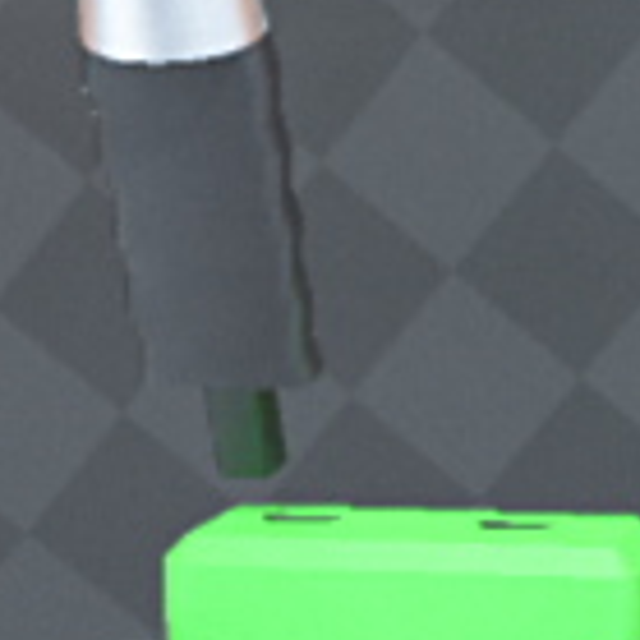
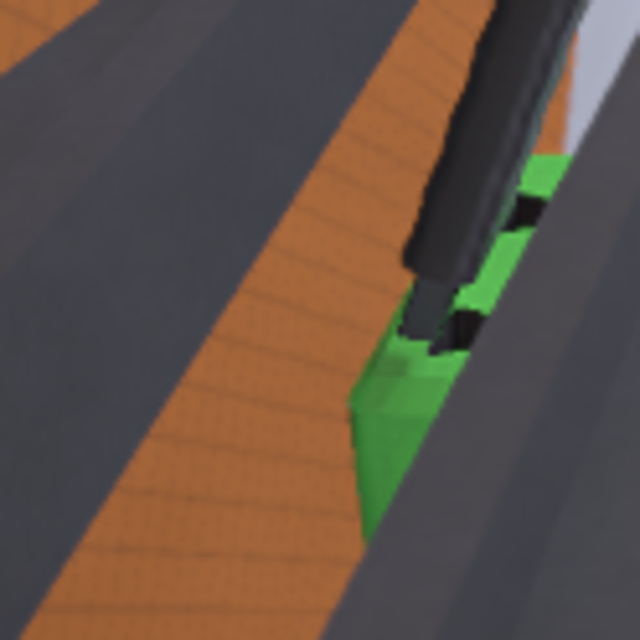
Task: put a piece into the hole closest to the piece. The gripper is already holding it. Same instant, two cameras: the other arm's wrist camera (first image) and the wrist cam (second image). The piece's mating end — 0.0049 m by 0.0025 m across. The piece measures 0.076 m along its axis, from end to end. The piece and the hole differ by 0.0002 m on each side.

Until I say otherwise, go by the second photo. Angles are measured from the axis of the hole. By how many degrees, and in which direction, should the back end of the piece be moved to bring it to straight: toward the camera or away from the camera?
8.5°, away from the camera
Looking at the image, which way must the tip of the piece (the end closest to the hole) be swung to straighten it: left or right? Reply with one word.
right
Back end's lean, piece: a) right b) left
a
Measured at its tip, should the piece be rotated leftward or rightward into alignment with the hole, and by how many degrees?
Rightward, 20.2°
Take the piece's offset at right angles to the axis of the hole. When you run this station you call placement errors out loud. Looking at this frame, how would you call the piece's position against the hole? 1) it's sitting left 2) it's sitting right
1
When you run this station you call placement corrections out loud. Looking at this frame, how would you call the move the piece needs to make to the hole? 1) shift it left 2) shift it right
2
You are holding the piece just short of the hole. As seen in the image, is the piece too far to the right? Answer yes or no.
No
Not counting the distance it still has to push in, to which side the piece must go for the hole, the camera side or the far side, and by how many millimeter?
To the far side, 3.1 mm.
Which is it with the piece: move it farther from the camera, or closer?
Move it farther from the camera, 3.1 mm.
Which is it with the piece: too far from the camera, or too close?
Too close to the camera, 3.1 mm.
